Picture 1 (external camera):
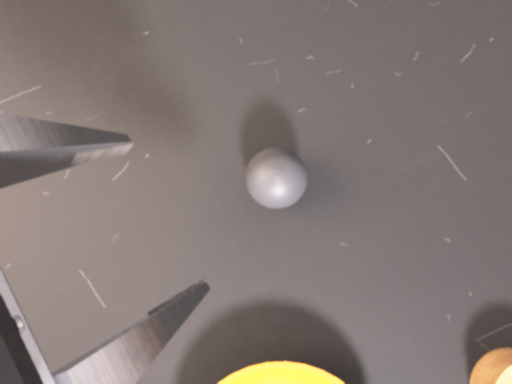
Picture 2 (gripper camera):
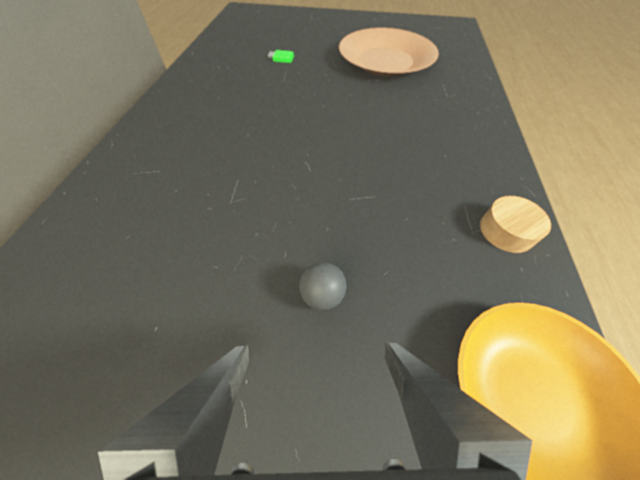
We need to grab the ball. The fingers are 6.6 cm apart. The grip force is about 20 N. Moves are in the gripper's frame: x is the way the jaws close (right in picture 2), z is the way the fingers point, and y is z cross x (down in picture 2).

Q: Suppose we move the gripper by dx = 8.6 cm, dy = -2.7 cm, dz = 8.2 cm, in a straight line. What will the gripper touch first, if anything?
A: Nothing

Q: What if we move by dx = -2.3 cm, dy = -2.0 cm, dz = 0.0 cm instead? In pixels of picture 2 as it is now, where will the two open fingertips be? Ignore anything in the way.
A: (196, 315) and (337, 313)

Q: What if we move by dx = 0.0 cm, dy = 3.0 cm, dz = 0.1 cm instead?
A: (252, 405) and (382, 401)

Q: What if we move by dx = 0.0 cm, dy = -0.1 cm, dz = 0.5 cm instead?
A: (250, 345) and (382, 342)
